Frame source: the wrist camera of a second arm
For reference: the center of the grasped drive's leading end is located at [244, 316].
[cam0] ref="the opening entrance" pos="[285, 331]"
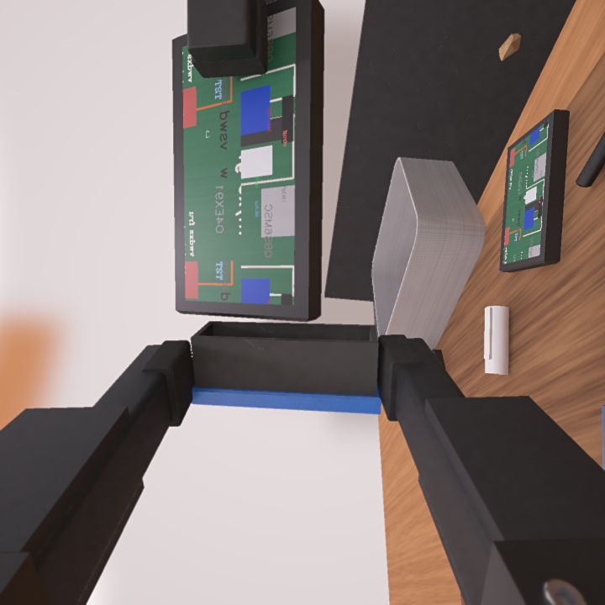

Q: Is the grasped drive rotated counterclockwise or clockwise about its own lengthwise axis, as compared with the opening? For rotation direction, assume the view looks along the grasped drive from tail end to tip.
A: clockwise

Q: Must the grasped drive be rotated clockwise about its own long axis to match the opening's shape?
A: no

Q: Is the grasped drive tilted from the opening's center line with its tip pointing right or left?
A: left

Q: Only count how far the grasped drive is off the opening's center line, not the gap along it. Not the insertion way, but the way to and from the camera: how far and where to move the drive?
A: 3 mm closer to the camera

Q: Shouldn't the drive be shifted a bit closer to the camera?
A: Yes

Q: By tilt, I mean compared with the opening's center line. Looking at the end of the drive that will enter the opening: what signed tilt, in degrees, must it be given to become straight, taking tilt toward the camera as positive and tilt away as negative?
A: -12°

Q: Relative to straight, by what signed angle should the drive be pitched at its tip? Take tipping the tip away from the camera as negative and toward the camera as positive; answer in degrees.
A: -12°

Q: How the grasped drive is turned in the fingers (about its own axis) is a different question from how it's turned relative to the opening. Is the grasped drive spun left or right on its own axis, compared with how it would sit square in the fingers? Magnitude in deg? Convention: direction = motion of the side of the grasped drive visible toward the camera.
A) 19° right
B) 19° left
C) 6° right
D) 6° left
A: B

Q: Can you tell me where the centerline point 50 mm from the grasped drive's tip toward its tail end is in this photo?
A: [243, 165]

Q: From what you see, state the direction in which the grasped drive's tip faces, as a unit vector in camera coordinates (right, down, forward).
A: [-0.01, 1.00, 0.06]

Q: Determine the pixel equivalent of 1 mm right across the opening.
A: 3.0

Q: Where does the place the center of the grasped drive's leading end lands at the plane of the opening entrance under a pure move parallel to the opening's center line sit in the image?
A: [244, 329]

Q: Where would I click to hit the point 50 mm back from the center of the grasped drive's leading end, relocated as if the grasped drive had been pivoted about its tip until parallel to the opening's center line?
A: [233, 158]

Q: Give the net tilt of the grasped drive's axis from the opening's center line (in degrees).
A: 12°
